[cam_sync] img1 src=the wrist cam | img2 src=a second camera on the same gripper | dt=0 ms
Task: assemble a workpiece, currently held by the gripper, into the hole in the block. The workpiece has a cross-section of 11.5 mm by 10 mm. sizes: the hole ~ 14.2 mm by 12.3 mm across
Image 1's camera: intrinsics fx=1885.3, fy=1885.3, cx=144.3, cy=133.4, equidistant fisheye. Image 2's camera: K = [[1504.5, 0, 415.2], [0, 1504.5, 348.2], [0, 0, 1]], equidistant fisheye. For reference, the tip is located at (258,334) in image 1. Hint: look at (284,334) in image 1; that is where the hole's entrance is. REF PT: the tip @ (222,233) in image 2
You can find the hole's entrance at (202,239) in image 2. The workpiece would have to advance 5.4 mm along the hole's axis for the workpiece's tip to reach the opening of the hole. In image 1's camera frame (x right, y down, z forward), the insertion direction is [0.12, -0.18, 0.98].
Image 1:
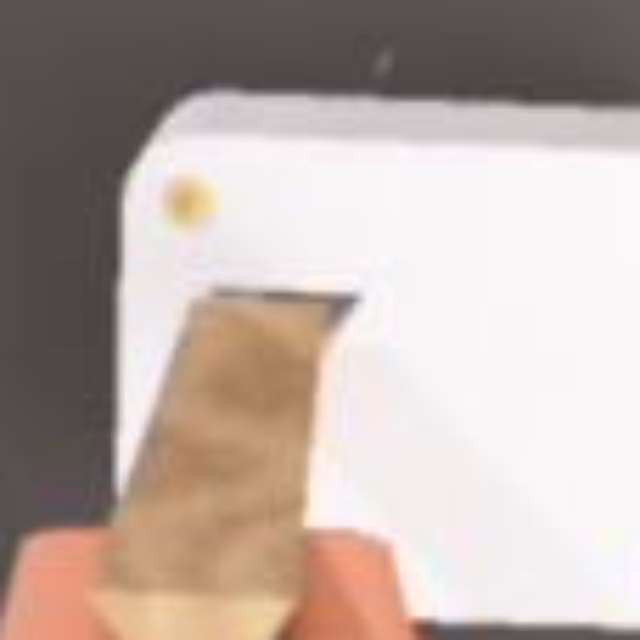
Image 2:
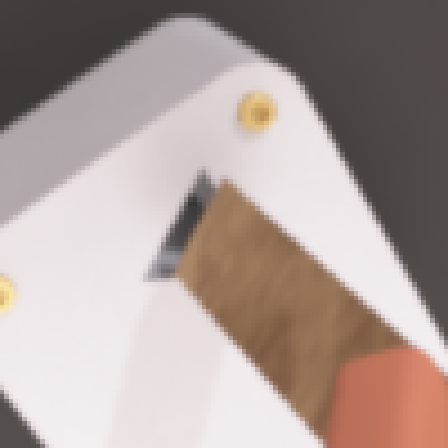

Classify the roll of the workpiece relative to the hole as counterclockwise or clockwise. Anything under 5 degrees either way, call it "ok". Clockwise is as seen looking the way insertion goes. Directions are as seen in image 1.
ok

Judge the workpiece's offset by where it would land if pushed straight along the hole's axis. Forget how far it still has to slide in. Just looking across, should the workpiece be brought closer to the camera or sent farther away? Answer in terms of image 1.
farther away

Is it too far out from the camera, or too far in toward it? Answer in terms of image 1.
Too far in toward the camera, 1 mm.

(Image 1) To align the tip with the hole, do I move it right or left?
Right
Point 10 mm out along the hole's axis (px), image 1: (278,368)
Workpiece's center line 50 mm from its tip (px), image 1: (209,565)
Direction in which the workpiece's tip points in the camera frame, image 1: [0.12, -0.18, 0.98]
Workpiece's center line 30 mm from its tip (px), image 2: (338,347)
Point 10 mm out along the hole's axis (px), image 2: (234,271)
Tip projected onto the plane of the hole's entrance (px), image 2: (205,217)
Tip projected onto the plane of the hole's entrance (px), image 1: (262,316)

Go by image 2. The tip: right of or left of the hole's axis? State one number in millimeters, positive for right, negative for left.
0

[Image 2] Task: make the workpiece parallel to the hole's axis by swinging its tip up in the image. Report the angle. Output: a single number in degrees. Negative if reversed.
0
